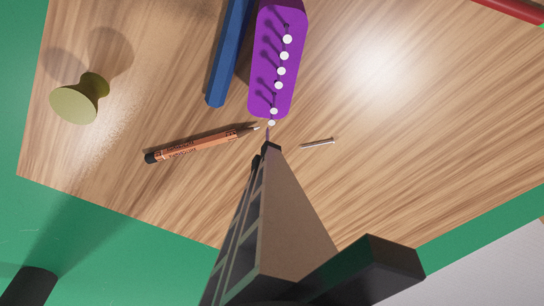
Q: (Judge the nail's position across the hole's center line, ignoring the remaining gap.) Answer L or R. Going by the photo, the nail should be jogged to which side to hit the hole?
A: R
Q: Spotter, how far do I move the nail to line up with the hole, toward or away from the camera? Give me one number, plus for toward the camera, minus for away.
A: +7 mm
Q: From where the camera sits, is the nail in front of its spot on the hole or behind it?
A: behind
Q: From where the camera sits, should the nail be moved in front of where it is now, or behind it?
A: in front
